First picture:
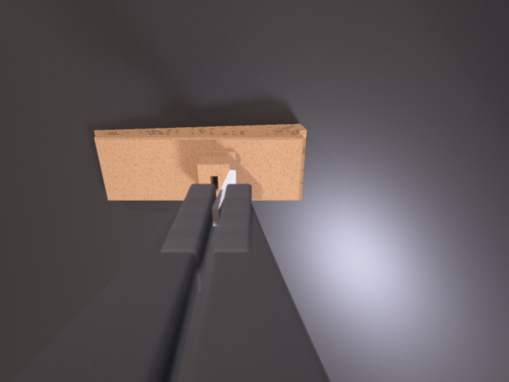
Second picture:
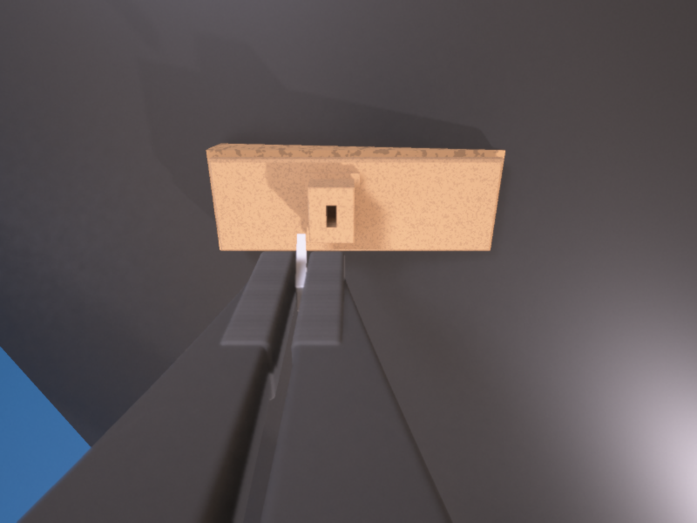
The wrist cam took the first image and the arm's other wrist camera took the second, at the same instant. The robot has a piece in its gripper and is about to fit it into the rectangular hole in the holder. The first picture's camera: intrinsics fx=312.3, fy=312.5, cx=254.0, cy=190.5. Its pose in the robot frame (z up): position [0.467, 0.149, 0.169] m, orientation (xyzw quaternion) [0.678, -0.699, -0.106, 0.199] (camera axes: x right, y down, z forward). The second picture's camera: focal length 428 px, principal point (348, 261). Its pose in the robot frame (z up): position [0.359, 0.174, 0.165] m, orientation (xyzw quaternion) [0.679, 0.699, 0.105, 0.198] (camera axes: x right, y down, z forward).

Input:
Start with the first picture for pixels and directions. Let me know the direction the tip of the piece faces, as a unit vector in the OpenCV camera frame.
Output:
[0.10, -0.42, 0.90]
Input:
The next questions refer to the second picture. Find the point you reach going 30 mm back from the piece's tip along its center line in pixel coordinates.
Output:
(301, 286)
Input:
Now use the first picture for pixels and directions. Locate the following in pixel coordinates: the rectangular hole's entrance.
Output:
(214, 183)
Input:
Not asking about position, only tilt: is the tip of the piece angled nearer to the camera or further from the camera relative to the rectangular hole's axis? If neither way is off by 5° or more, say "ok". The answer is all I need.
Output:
ok
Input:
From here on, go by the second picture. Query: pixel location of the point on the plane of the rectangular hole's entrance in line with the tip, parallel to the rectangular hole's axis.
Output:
(303, 234)
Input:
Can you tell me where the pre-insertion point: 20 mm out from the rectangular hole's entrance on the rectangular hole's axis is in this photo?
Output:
(328, 238)
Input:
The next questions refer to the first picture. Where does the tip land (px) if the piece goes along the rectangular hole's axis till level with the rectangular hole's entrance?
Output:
(233, 170)
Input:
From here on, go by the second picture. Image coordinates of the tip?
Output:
(301, 243)
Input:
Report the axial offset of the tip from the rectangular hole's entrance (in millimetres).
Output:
8 mm
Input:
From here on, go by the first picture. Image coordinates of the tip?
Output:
(232, 177)
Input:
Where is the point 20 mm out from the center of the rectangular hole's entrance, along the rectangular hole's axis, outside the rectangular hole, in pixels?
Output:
(209, 202)
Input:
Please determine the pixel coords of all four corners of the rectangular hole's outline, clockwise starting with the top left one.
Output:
(210, 176), (217, 176), (218, 191), (211, 191)
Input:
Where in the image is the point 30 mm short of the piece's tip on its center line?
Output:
(219, 208)
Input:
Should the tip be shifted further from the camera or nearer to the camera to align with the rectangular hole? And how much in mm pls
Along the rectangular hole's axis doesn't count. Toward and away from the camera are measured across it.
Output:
Further, 9 mm
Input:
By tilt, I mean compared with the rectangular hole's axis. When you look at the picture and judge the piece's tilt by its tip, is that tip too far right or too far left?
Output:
The tip is too far right.
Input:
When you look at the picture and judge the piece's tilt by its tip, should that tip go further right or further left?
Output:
The tip should go further left.
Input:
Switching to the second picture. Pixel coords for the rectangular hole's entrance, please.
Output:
(331, 216)
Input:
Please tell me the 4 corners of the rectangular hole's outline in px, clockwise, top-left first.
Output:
(325, 205), (336, 205), (336, 227), (326, 227)
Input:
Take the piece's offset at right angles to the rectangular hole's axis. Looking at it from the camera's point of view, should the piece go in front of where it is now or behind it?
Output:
front
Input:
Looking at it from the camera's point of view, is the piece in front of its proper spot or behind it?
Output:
behind
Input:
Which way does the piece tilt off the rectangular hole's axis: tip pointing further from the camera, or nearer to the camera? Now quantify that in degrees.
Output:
Further, 1°
